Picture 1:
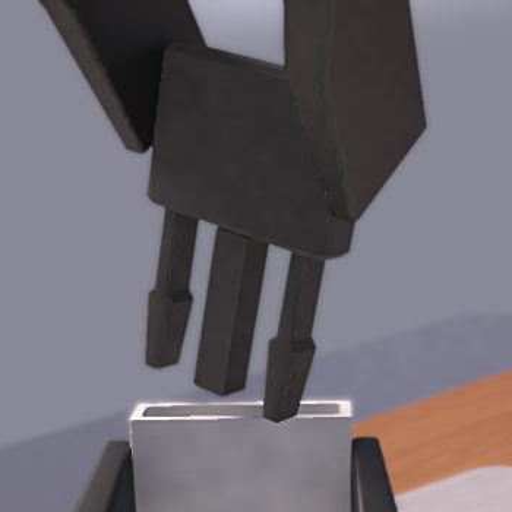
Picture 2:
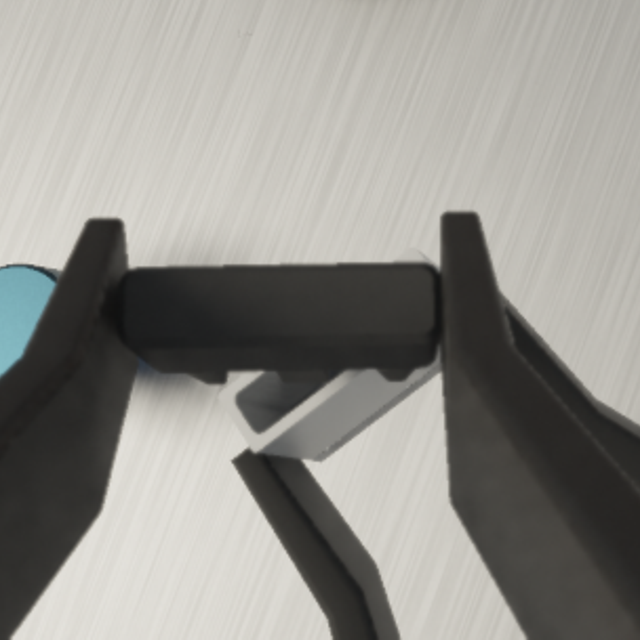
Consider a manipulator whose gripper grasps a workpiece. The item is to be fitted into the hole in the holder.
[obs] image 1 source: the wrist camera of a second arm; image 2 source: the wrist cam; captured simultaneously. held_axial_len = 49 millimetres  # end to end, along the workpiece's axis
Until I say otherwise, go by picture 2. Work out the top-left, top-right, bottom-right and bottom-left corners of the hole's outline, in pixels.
(230, 397), (411, 260), (439, 299), (257, 438)
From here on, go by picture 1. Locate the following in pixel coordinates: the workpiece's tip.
(218, 388)
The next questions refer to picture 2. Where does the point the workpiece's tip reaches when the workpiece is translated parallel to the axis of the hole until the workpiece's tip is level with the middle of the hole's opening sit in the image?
(313, 364)
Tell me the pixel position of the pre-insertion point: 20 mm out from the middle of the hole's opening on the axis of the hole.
(292, 330)
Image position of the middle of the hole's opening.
(334, 348)
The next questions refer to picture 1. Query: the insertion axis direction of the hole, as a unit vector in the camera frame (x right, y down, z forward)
[0.01, 0.97, 0.25]
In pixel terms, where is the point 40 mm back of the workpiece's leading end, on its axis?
(259, 131)
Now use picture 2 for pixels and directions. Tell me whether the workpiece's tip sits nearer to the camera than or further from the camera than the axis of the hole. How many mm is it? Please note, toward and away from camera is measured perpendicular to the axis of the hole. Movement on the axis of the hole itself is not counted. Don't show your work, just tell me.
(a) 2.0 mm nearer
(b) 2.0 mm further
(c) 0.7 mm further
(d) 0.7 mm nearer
b
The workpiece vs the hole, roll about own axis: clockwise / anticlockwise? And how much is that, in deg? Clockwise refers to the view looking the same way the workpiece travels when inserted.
clockwise, 34°
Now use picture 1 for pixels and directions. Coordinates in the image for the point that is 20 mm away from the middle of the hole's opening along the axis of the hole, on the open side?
(238, 283)
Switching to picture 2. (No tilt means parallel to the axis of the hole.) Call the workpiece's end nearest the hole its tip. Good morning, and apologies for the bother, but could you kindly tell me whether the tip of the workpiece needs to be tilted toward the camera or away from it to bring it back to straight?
Toward
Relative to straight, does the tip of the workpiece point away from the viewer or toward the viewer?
away
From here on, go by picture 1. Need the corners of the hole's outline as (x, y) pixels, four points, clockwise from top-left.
(146, 405), (340, 403), (341, 414), (140, 417)
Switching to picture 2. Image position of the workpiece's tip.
(306, 361)
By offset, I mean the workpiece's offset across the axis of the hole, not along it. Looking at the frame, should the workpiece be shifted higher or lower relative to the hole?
Higher
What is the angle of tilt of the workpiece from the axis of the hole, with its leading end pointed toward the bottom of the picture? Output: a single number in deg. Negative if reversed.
6
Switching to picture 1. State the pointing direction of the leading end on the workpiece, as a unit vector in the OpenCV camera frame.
[-0.18, 0.92, 0.35]
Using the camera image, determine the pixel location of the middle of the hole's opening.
(242, 410)
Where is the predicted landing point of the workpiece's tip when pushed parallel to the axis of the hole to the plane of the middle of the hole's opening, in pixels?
(219, 410)
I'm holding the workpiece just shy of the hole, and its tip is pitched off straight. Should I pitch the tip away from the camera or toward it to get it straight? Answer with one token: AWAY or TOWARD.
TOWARD
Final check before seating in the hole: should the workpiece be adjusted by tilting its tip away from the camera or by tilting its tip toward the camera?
It should be adjusted by tilting its tip 8° toward the camera.
